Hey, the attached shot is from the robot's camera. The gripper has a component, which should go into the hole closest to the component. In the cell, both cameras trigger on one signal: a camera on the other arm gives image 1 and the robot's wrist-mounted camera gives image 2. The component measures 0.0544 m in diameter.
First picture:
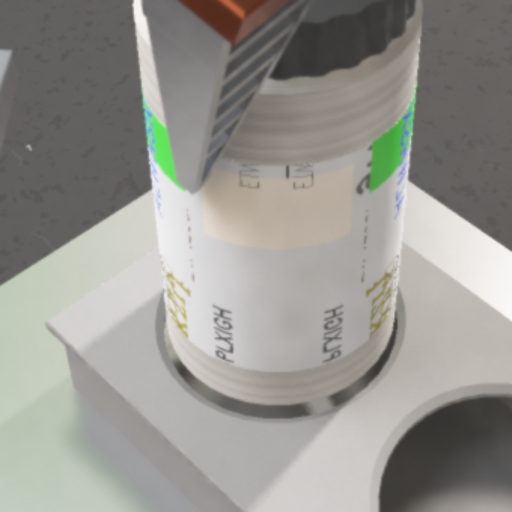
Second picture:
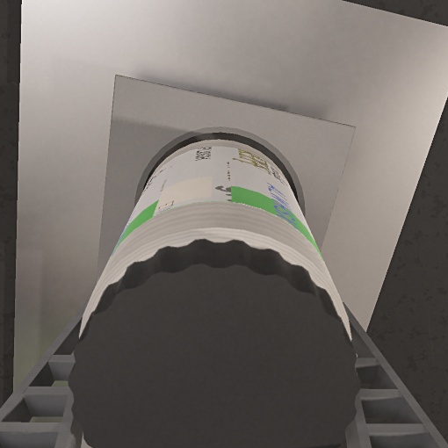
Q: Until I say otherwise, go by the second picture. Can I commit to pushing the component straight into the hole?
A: Yes. It's lined up and straight, so slide it straight in.
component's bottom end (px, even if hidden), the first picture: [281, 313]
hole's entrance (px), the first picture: [281, 315]
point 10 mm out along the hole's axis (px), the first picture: [281, 288]
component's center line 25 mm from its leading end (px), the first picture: [281, 244]
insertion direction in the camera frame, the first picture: [-0.07, 0.75, 0.65]
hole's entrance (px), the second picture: [220, 215]
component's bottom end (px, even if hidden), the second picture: [218, 218]
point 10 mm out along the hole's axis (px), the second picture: [220, 224]
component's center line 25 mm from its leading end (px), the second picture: [218, 241]
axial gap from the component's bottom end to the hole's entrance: 1.4 mm
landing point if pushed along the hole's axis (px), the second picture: [218, 216]
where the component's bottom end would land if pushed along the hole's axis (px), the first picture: [281, 317]
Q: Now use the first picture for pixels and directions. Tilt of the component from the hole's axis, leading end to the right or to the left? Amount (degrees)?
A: 0°
